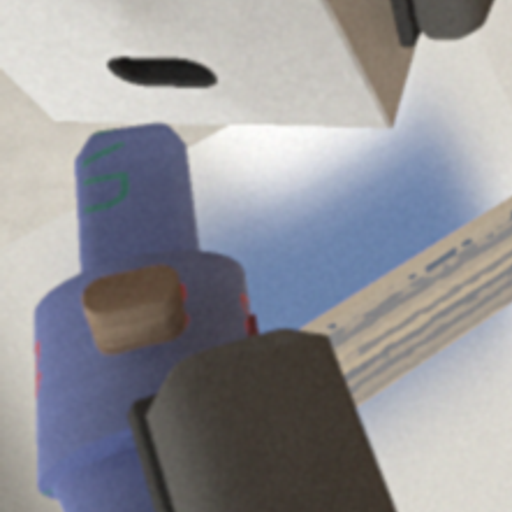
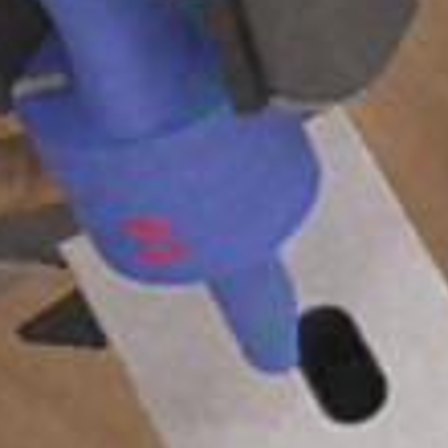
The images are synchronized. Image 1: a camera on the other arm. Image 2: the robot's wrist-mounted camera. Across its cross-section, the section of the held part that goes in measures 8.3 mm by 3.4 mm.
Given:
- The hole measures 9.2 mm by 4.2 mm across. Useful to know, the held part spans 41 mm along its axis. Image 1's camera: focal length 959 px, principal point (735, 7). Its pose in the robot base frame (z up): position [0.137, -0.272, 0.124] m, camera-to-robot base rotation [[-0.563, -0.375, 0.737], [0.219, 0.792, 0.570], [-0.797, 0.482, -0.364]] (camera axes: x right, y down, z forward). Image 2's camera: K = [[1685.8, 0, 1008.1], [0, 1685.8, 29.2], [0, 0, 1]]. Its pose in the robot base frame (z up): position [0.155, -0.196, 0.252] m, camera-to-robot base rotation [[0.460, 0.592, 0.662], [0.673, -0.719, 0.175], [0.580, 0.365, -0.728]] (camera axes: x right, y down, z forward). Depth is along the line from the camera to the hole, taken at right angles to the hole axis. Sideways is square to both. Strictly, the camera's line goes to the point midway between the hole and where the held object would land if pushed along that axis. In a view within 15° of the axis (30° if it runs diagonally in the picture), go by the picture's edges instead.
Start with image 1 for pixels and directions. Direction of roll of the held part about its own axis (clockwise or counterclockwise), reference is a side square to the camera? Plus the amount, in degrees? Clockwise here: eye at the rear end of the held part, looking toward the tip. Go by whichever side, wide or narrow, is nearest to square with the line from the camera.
Counterclockwise, 3.0°
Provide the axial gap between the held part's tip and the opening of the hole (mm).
8.1 mm
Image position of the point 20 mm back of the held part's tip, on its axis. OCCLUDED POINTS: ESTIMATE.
(149, 349)
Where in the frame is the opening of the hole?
(162, 72)
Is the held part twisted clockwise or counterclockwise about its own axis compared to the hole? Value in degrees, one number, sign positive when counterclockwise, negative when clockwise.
-19.6
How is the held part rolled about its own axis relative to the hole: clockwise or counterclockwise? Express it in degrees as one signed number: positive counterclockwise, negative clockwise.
-19.6
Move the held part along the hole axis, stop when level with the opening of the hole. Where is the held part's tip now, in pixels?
(166, 58)
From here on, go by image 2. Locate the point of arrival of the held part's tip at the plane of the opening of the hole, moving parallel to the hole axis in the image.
(300, 365)
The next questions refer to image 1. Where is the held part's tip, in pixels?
(130, 134)
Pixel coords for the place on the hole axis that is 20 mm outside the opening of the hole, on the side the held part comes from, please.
(66, 275)
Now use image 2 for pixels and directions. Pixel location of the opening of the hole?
(337, 364)
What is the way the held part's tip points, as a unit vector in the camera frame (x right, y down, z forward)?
[0.00, 0.72, 0.69]
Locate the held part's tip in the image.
(279, 340)
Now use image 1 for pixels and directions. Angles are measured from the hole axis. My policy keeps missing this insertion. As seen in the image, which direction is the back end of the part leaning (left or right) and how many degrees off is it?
Right, 22.3 degrees
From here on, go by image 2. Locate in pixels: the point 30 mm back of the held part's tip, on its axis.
(128, 40)
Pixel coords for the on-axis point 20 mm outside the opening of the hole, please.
(289, 297)
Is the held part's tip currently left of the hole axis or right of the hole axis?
Left
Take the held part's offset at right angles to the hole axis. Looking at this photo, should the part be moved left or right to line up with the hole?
It should be moved right.
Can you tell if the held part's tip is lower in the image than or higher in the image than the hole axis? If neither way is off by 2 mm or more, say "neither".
neither
